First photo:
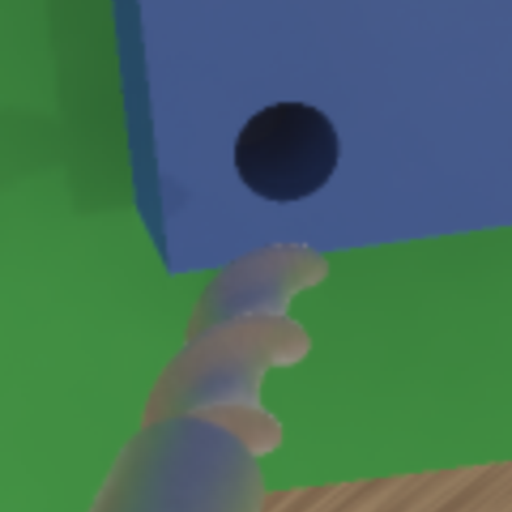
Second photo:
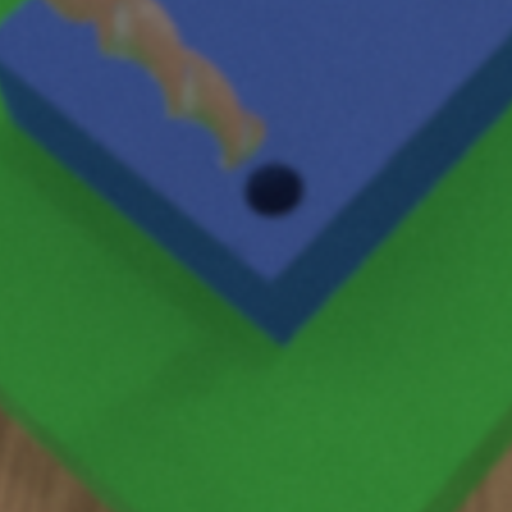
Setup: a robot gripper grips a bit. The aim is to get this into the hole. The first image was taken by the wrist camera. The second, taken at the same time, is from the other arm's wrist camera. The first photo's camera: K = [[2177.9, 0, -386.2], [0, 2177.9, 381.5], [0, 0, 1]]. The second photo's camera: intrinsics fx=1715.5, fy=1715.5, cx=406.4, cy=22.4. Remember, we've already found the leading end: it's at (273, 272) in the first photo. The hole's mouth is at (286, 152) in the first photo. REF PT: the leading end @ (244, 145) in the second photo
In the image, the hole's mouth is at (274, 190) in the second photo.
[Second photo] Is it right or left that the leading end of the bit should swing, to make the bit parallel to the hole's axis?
Left
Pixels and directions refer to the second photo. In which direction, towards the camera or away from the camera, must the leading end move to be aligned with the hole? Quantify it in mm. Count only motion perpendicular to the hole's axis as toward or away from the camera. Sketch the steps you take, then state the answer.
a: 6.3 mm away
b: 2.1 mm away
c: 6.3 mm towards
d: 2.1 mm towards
The second photo: leading end at (244, 145), hole at (274, 190)
The first photo: leading end at (273, 272), hole at (286, 152)
Let g be the gap along the axis, d the offset away from the second photo's camera, and s the offset to the right in the second photo
s ≈ -3.2 mm
In the second photo it looks 6.9 mm out along the axis: 0.45 g + 0.89 d + 0.01 s = 6.9
In the first photo it looks -7.0 mm across the axis (right is positive): 0.94 d + 0.34 s = -7.0
Solving: g = 27.8 mm, d = -6.3 mm
Answer: a
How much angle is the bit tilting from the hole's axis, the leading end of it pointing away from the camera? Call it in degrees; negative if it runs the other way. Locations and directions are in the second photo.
6
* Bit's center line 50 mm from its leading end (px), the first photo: (199, 457)
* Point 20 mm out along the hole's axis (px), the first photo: (330, 202)
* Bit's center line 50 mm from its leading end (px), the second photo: (109, 7)
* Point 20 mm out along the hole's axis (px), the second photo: (263, 129)
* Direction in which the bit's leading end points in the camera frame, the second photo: [0.23, 0.38, 0.89]
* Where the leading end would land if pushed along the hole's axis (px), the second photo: (260, 229)
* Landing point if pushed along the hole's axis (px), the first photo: (220, 193)
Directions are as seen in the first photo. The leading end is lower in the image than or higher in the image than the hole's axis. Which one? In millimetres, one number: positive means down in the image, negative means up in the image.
4.2
